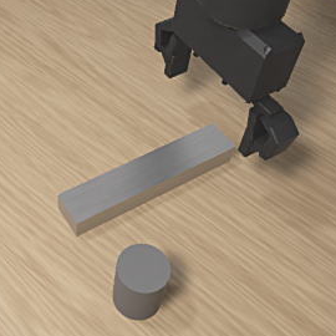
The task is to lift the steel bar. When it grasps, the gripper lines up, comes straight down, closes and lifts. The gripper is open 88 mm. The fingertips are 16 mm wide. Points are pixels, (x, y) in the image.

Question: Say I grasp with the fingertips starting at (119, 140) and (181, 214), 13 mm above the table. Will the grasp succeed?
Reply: Yes
